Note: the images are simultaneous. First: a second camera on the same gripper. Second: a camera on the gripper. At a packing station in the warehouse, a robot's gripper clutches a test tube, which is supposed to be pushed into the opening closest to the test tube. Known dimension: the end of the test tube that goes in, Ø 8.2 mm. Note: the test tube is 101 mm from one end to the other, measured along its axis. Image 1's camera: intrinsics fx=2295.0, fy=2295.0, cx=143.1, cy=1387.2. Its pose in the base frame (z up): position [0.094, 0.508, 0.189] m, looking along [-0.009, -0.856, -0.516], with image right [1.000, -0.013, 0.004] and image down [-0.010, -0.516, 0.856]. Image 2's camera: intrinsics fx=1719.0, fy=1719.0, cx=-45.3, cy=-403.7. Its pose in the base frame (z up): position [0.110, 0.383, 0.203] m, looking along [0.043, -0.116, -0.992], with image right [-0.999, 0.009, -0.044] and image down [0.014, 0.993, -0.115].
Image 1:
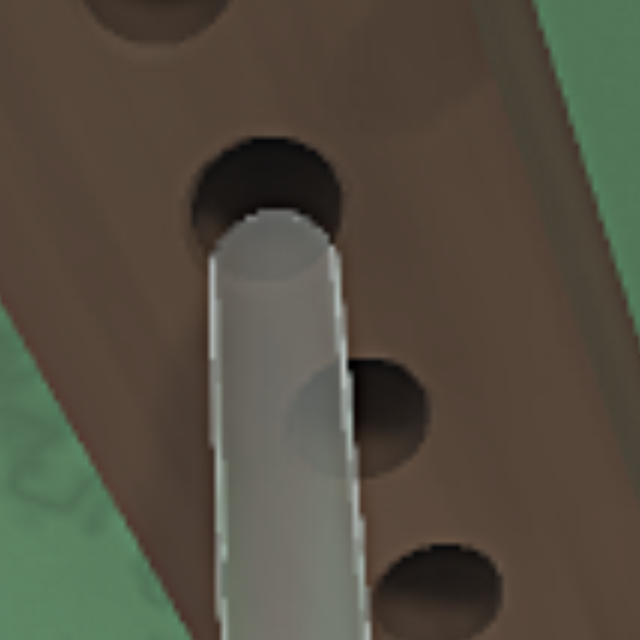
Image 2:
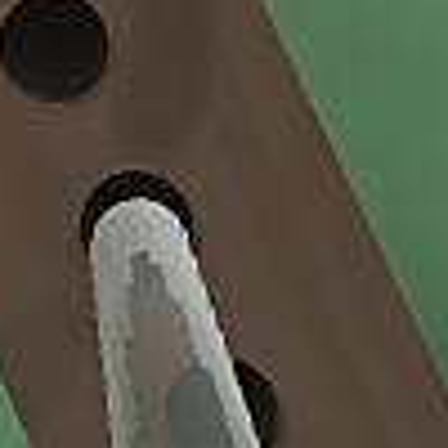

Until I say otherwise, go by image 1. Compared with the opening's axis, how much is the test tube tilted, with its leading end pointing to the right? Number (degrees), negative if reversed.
0

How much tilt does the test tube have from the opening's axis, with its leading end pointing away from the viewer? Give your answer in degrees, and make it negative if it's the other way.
0
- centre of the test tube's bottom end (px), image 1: (273, 267)
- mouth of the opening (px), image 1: (267, 217)
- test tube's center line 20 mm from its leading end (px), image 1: (285, 474)
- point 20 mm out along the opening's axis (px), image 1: (278, 416)
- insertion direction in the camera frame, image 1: [0.00, -0.86, 0.52]
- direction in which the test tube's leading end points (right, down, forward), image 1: [-0.01, -0.86, 0.52]
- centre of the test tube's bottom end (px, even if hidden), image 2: (139, 248)
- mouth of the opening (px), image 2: (137, 231)
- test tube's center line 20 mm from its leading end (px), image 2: (155, 320)
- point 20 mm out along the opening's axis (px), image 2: (153, 298)
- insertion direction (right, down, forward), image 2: [0.04, 0.12, 0.99]
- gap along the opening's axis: 5.3 mm
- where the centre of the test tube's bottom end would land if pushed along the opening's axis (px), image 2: (135, 231)
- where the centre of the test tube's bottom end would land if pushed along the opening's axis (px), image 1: (270, 216)
